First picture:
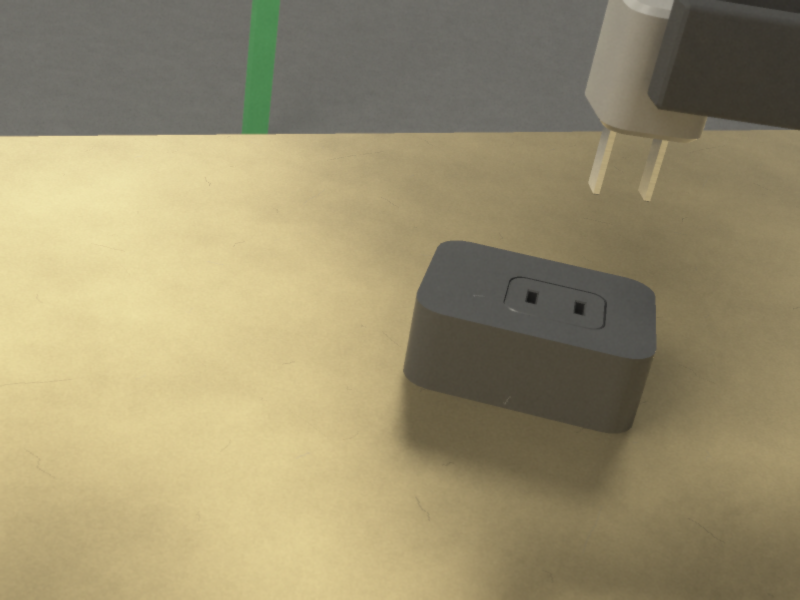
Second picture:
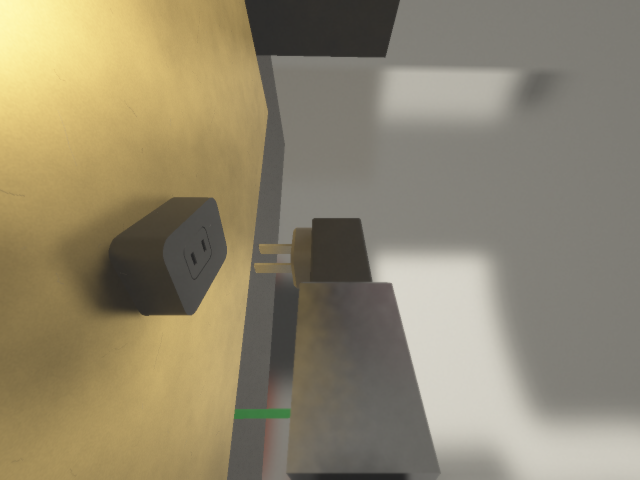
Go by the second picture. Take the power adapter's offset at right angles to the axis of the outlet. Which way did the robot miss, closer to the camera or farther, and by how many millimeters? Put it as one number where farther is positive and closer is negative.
-7.7 mm
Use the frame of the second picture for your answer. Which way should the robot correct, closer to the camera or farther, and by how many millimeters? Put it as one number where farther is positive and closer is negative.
+7.7 mm
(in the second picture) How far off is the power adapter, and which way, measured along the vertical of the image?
3.0 mm toward the bottom
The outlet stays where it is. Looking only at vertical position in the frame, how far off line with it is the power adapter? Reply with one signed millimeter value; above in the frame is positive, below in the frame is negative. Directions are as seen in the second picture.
-3.0 mm
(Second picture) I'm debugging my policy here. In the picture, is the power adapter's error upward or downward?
Downward
